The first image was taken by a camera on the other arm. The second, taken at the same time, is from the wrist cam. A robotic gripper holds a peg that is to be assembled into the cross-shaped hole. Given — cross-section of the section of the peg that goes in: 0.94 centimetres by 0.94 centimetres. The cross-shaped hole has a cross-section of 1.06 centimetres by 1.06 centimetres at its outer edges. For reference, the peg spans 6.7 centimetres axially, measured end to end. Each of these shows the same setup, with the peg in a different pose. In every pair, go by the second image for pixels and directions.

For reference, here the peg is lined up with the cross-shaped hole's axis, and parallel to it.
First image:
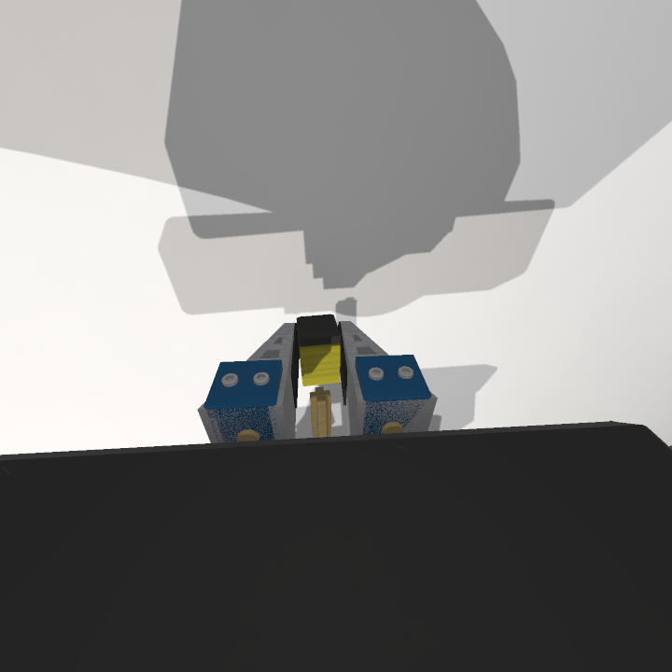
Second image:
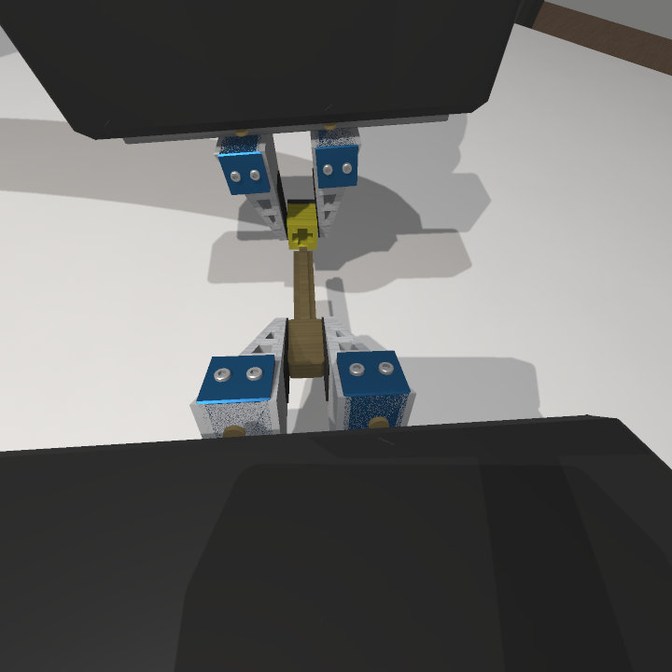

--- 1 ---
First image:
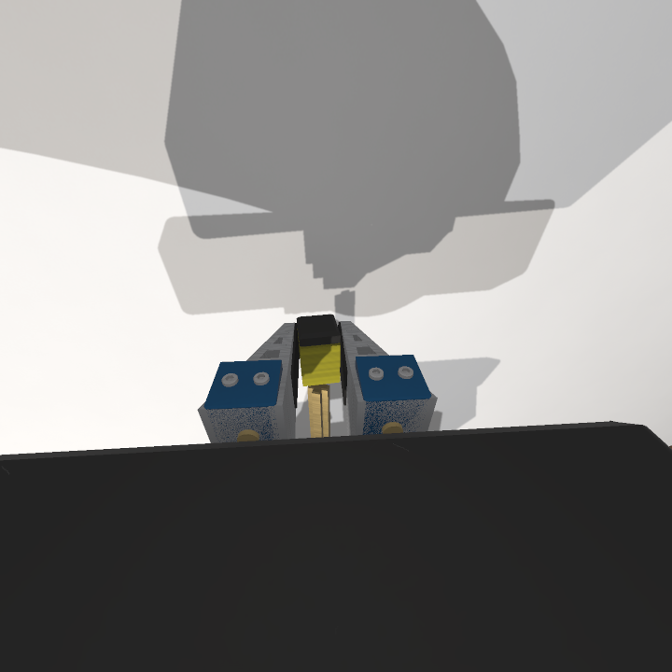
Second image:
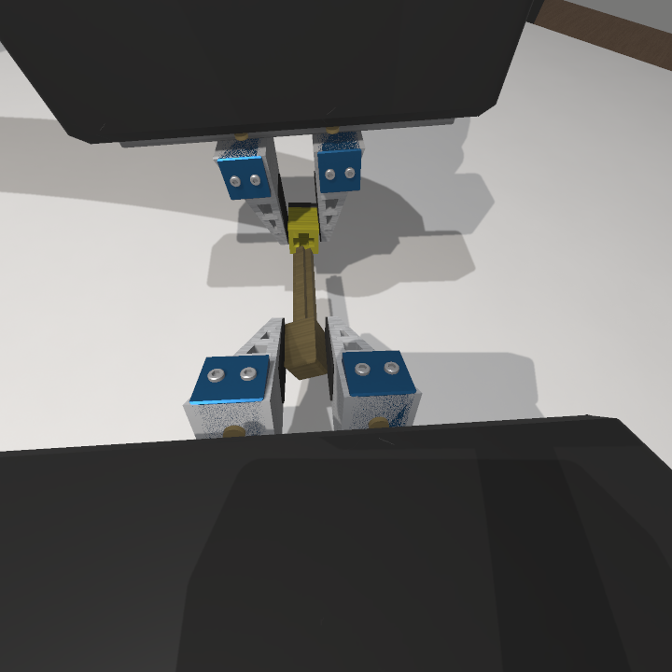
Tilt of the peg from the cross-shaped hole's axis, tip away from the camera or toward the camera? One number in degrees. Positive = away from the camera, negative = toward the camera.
0.0
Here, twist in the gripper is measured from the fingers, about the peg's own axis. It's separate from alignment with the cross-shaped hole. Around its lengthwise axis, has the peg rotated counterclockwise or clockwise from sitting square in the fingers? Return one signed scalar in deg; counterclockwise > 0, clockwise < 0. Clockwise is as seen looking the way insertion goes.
22.6
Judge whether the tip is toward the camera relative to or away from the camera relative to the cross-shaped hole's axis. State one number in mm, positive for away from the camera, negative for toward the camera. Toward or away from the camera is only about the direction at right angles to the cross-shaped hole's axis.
0.2
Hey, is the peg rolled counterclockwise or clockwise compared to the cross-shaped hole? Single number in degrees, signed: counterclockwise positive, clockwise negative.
22.6
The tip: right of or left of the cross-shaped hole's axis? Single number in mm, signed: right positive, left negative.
-0.6
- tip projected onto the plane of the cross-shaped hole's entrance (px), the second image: (302, 242)

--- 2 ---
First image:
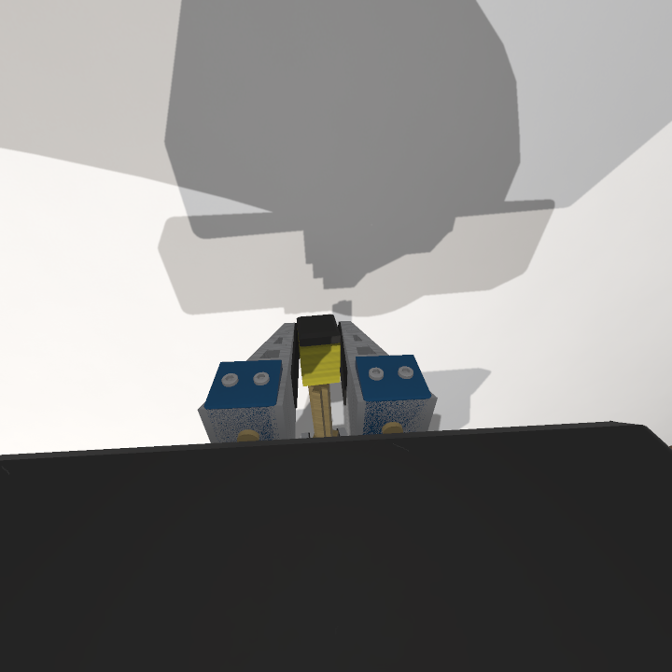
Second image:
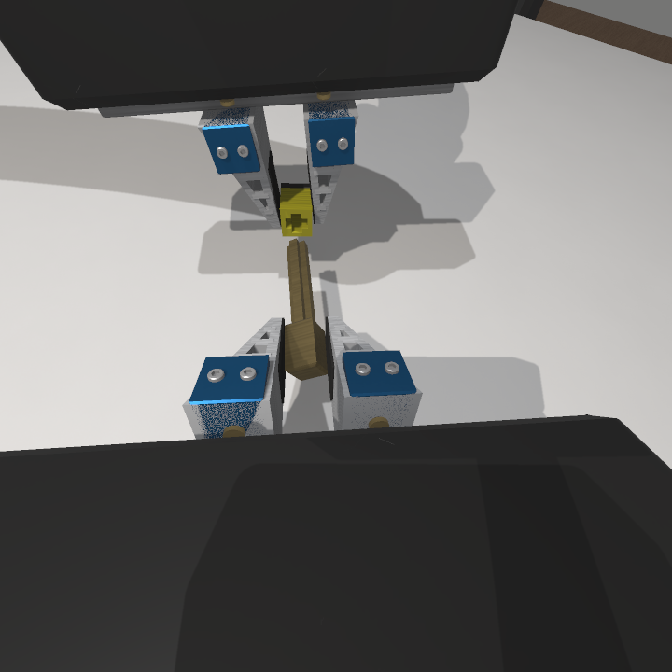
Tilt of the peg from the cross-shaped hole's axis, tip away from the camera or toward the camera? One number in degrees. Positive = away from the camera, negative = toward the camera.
-6.4
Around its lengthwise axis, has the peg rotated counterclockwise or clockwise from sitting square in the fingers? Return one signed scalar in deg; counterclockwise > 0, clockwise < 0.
24.2
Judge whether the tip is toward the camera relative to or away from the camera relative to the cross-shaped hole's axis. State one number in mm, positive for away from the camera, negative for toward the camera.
4.4
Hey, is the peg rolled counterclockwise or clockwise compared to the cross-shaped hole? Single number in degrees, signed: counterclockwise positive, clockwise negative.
24.4
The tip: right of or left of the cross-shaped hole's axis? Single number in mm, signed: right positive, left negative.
0.1
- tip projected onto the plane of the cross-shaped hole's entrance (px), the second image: (296, 231)

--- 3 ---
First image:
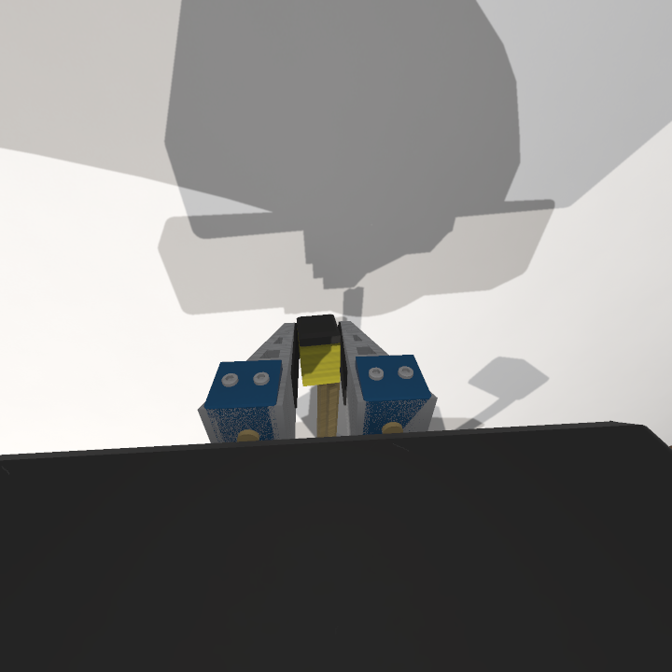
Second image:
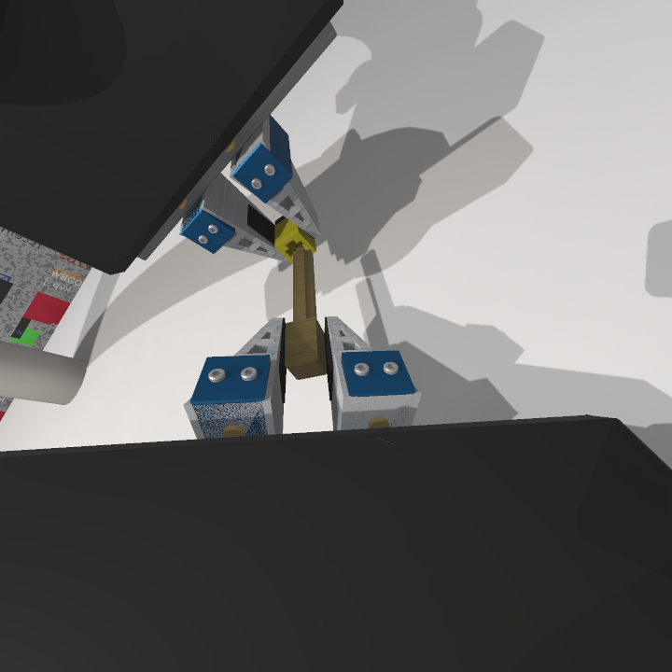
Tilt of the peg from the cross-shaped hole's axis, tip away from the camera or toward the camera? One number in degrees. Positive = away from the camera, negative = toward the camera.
-1.3
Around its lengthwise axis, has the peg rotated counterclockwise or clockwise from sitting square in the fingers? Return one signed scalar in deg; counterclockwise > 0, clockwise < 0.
18.5
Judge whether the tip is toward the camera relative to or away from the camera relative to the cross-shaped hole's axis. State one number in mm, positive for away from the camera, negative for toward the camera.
-2.2
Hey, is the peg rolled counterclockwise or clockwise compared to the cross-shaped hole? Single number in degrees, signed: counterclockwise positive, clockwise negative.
-18.6
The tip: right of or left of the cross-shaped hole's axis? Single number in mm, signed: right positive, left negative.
3.5
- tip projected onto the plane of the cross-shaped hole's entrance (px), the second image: (302, 245)

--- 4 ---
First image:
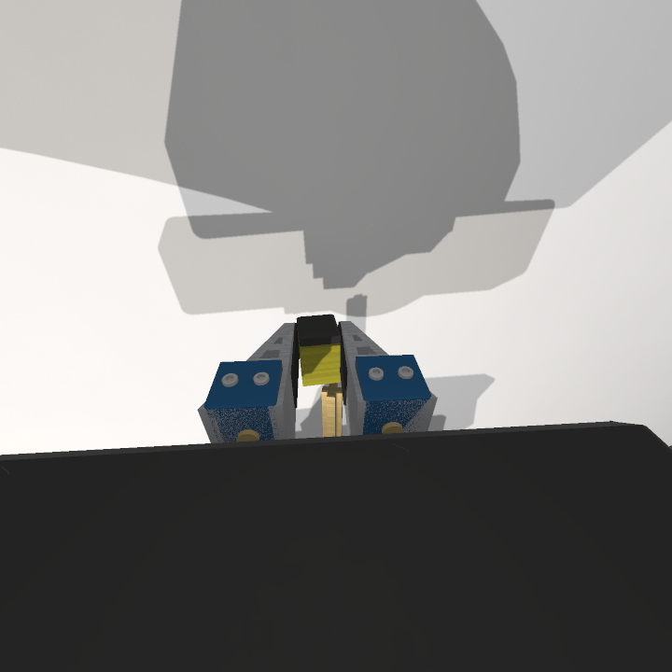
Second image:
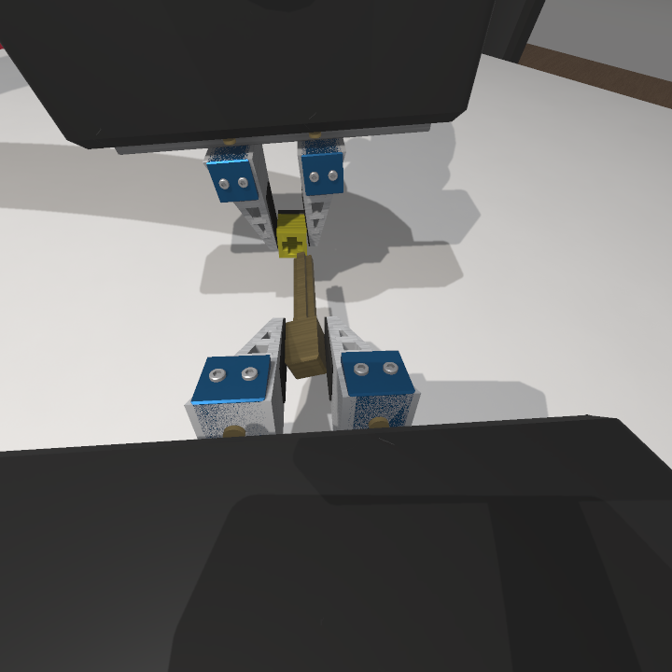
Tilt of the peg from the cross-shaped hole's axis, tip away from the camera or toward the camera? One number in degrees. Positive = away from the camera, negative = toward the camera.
0.0
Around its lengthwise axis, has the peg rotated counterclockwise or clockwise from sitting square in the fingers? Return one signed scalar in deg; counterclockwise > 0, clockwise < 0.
16.6
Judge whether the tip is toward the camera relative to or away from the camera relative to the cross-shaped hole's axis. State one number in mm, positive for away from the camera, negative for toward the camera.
0.1
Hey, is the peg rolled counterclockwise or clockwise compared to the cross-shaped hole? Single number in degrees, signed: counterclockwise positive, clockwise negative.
16.6
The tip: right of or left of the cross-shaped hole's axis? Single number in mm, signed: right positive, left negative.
5.6
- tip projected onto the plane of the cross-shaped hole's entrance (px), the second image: (303, 246)
